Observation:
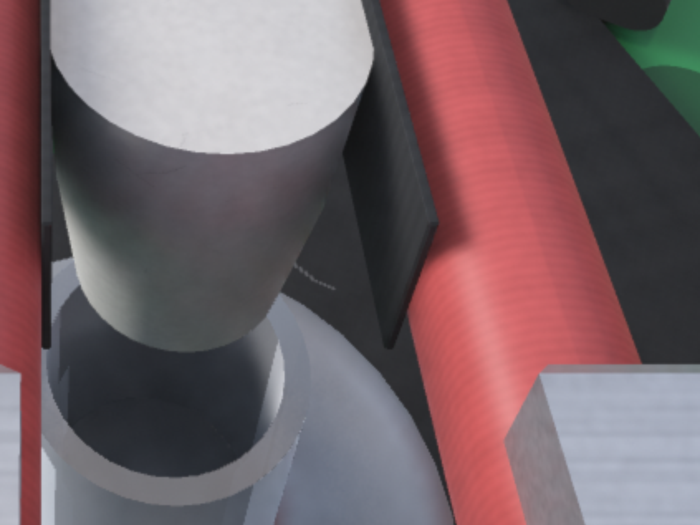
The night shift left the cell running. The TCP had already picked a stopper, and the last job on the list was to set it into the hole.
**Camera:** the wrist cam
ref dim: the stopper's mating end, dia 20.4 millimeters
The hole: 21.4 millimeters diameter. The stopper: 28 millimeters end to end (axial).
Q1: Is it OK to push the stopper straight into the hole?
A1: Yes. It's lined up and straight, so slide it straight in.
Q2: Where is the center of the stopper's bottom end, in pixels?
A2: (177, 257)
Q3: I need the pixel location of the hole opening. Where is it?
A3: (164, 359)
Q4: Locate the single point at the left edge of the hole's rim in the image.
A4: (48, 339)
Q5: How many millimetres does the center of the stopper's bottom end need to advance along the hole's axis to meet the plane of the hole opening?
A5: 17 mm
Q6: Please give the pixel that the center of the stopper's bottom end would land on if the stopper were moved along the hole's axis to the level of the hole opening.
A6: (164, 360)
